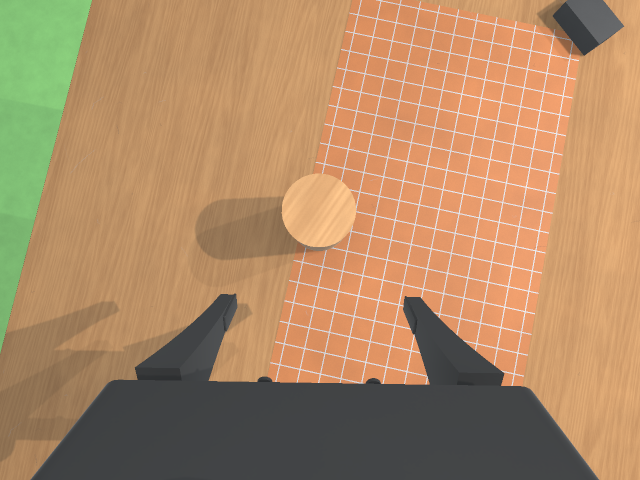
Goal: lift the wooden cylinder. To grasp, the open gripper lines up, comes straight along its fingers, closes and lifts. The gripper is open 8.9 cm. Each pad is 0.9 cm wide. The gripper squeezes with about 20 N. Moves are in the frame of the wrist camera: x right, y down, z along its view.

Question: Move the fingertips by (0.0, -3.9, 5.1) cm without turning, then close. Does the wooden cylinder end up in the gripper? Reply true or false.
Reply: true

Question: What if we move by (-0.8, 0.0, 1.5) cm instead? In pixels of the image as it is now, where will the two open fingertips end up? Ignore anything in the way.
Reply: (229, 295) and (383, 297)

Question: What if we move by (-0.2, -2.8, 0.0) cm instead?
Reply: (232, 247) and (399, 250)

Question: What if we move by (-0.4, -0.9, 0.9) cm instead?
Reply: (233, 282) and (392, 284)

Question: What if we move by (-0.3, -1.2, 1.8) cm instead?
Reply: (240, 273) and (391, 276)

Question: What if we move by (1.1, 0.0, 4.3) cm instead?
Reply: (269, 288) and (403, 290)

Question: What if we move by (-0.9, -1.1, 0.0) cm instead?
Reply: (220, 279) and (387, 281)

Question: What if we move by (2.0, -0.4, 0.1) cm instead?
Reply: (273, 292) and (439, 295)
